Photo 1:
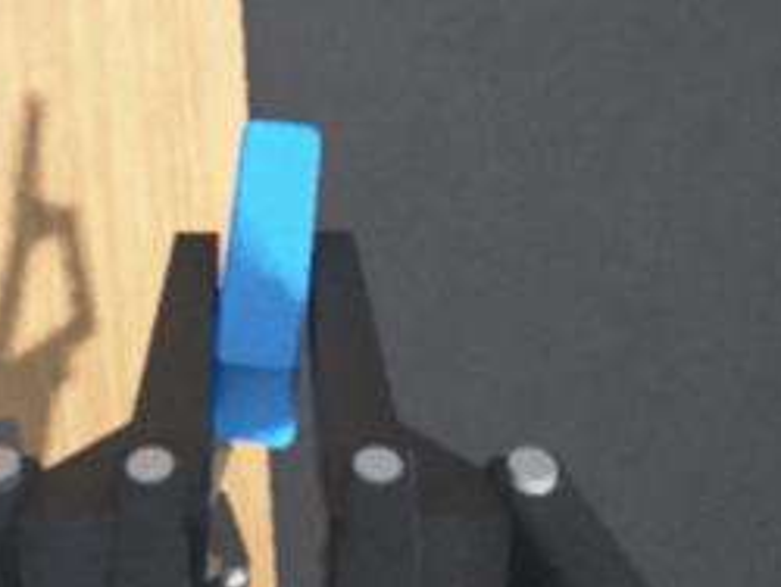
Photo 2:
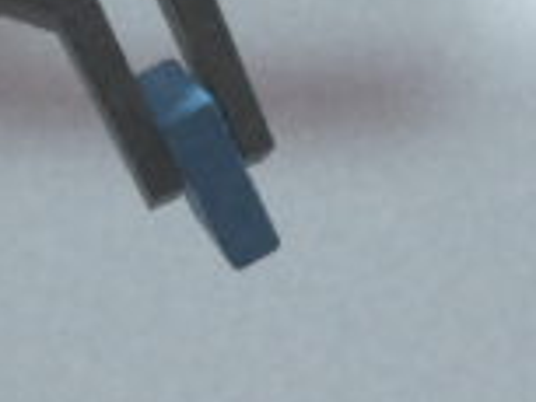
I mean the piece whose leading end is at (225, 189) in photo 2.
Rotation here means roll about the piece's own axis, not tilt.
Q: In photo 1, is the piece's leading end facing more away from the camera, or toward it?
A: Away

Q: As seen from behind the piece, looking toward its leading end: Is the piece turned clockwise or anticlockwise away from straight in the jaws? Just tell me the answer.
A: Clockwise
